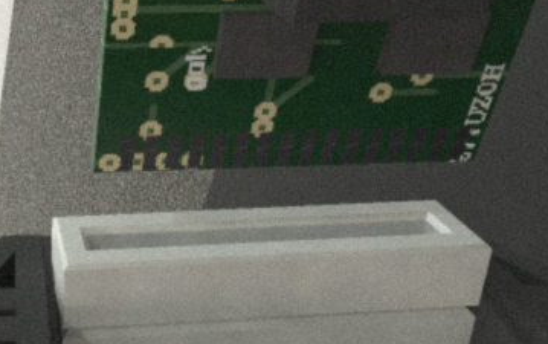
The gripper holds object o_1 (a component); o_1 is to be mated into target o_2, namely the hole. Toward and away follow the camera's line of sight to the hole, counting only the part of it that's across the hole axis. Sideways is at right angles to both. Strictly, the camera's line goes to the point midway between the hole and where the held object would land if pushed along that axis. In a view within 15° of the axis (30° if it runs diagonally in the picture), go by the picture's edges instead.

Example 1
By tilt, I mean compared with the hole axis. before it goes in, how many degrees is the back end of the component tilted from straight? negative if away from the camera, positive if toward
+8°

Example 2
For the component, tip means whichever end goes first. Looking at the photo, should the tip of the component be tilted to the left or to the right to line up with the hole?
To the right.

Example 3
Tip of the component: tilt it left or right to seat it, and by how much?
Right by 5°

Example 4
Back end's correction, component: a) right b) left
b

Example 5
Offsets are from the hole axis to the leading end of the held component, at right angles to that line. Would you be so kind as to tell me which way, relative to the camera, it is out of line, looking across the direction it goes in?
Toward the camera

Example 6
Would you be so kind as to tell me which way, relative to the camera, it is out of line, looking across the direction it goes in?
Toward the camera

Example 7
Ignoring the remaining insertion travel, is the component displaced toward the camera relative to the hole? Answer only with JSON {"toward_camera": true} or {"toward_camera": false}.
{"toward_camera": true}

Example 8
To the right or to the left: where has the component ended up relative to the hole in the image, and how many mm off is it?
To the right, 0.9 mm

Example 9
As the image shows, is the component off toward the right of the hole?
Yes

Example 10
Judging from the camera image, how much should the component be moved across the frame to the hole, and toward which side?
0.9 mm toward the left
